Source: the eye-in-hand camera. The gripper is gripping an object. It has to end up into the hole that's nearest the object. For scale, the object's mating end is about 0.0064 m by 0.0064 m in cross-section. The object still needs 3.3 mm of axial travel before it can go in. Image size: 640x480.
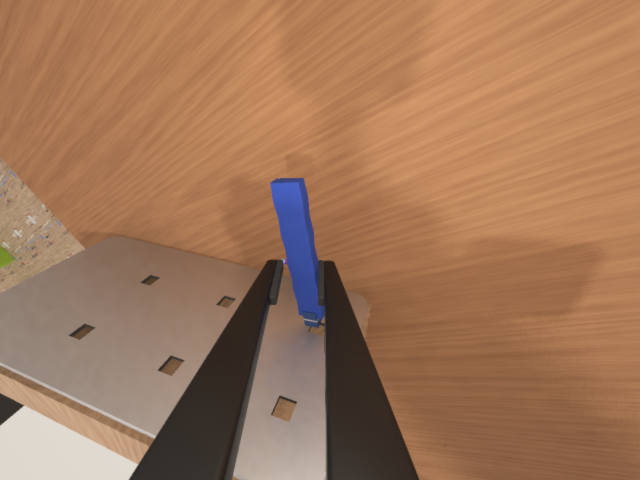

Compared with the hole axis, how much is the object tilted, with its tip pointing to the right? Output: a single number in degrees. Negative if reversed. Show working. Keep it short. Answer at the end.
Tip at (314, 321)
50 mm back along its center line: (294, 221)
If it were straight, that would be at (315, 224)
The difference has a component of 21.0 px to the left
At about 2.82 px/mm, that's 21.0 / 2.82 = 7.4 mm
Its tail end leans asin(7.4 / 50) = 9° that way, so its tip points to the right
Answer: 9
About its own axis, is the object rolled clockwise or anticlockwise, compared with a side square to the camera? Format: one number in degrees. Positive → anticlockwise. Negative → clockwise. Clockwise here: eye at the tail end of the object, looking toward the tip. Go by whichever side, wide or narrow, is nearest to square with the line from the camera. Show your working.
Across its tip, its midline runs from (307, 320) to (320, 323)
Square to the camera, that would run from (307, 323) to (321, 320)
So it's rolled about 30° clockwise
Answer: -30
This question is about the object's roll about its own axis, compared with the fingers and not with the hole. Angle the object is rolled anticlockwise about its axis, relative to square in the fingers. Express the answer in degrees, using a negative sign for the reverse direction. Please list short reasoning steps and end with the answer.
Across its tip, its midline runs from (307, 320) to (320, 323)
Square in the fingers, that would run from (307, 322) to (321, 321)
So it's rolled about 21° clockwise
Answer: -21
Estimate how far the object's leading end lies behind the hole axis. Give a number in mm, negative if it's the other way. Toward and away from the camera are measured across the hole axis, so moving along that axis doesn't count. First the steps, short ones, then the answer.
Tip at (314, 321), hole at (317, 327)
Gap along the axis ≈ 3.3 mm
Pushed straight in, it lands at (314, 326)
Its miss has a component of 1.2 px away from the viewer
Scale that way ≈ 1.79 px/mm
Offset = 1.2 / 1.79 = 0.7 mm
Answer: 0.7
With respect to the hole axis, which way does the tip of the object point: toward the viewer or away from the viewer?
Toward
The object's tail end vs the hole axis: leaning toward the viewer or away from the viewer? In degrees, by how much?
Away, 4 deg
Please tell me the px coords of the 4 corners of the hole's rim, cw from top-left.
(313, 320), (327, 324), (322, 335), (308, 331)
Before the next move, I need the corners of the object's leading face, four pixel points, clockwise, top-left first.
(310, 315), (323, 317), (318, 328), (305, 325)
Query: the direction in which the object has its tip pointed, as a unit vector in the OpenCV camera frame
[0.13, 0.87, 0.48]
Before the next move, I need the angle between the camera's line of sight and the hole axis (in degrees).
39 deg
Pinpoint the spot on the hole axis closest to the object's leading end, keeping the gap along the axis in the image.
(317, 323)
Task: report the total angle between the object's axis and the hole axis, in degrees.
9 deg
